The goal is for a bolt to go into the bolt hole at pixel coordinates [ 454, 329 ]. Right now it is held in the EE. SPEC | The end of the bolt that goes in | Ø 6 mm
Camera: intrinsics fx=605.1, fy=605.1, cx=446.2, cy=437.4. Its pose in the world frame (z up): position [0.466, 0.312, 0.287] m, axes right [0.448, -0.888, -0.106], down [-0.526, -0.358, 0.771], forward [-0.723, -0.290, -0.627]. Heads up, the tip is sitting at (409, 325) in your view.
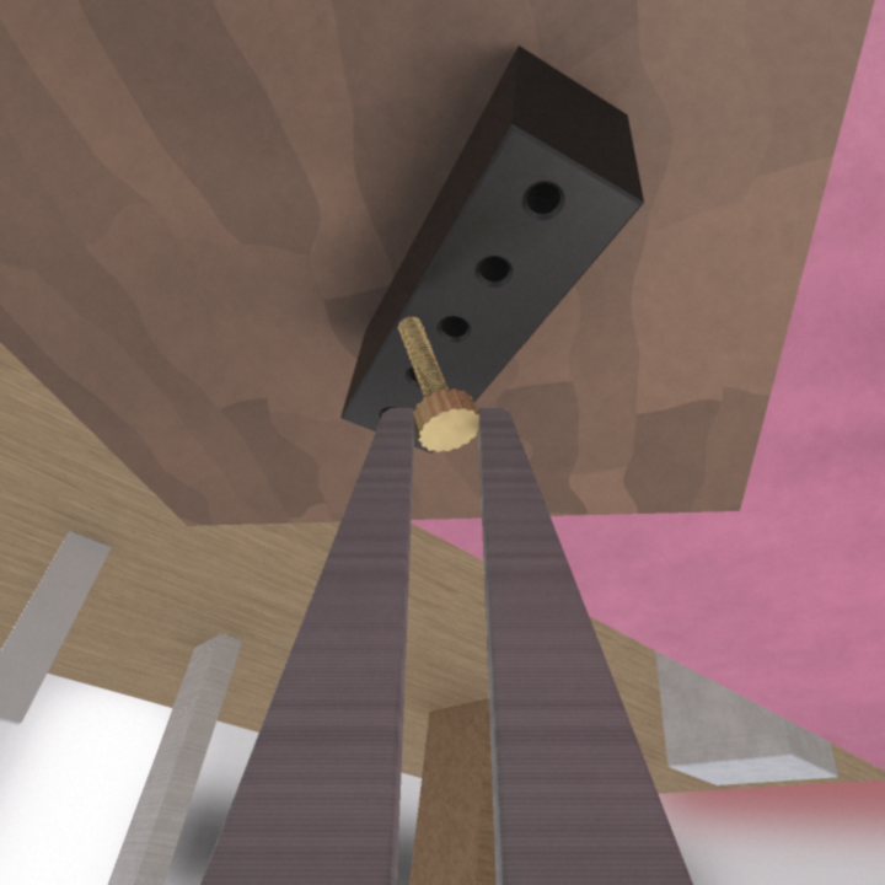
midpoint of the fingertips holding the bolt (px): (446, 413)
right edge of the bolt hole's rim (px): (467, 331)
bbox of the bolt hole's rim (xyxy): [440, 318, 467, 339]
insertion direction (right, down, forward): [0.11, -0.77, 0.63]
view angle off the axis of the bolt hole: 41°

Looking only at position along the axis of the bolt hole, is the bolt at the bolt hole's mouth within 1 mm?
no
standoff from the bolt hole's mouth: 10.0 mm
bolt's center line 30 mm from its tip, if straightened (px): (390, 412)
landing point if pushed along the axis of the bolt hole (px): (415, 300)

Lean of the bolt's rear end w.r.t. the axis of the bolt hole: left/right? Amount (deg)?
right, 23°

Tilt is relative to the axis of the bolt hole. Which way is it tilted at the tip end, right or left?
left

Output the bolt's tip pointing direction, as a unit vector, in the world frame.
[-0.16, 0.35, -0.92]

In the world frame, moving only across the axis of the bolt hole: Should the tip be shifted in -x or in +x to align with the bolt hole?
-x

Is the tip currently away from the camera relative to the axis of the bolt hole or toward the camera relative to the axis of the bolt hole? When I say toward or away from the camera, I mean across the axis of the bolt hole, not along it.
toward

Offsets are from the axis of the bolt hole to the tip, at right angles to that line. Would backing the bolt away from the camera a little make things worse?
No

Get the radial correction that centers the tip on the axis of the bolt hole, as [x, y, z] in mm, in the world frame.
[-3.3, -13.4, 0.0]

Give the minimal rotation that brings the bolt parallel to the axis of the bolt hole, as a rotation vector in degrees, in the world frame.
[-21, -9, 0]
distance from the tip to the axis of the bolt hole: 13.8 mm
